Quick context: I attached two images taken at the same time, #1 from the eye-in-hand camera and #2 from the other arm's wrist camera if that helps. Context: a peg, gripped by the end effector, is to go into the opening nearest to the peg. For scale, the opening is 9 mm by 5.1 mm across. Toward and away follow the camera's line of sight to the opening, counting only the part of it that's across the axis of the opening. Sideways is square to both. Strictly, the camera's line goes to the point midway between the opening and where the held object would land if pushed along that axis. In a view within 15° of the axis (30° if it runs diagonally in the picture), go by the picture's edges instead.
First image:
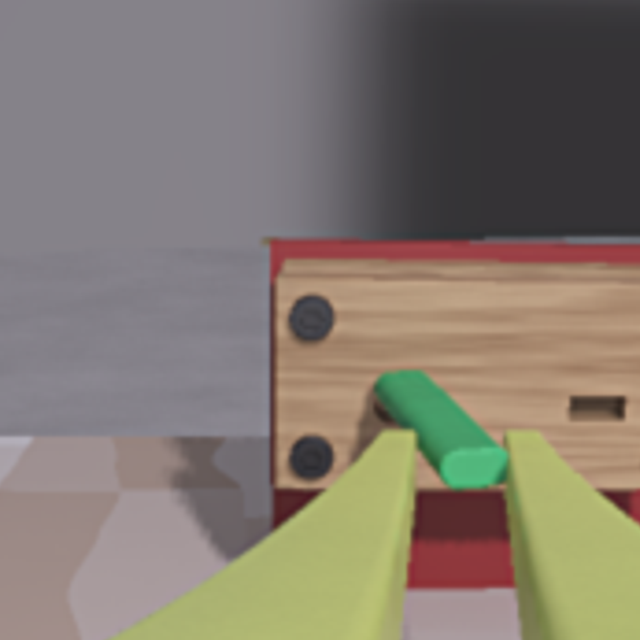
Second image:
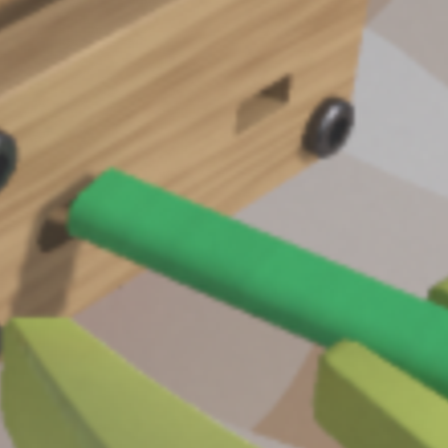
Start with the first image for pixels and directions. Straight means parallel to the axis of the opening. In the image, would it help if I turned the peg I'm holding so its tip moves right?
Yes
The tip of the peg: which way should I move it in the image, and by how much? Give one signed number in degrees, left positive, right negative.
-10°
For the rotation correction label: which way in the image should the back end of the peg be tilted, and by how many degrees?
Left, 10°
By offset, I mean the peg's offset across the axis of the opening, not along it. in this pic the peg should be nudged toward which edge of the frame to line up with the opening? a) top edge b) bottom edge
b
